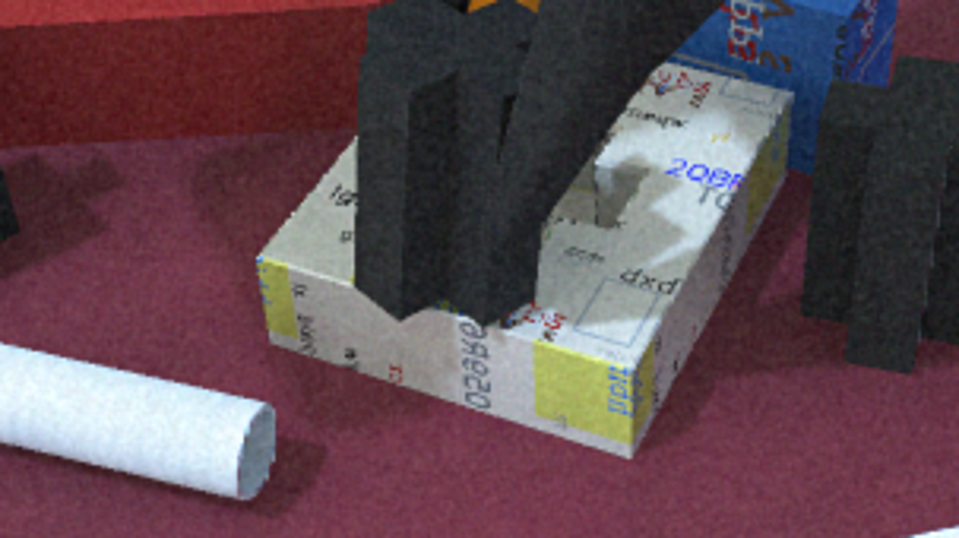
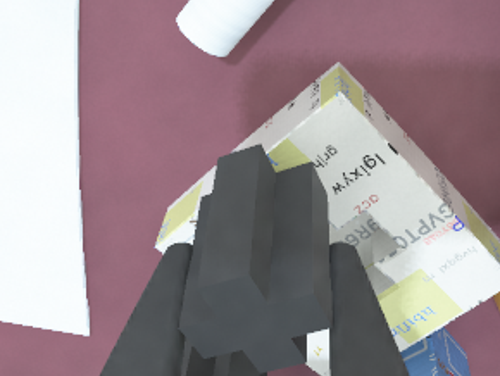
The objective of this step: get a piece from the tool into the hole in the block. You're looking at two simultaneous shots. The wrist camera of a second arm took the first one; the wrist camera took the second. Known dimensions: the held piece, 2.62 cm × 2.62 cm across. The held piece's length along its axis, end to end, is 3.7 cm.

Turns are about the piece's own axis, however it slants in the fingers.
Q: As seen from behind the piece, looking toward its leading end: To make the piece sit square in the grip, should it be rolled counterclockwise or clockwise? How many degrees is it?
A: clockwise, 20°

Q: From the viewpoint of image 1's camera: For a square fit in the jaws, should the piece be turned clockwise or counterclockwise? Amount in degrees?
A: clockwise, 20°
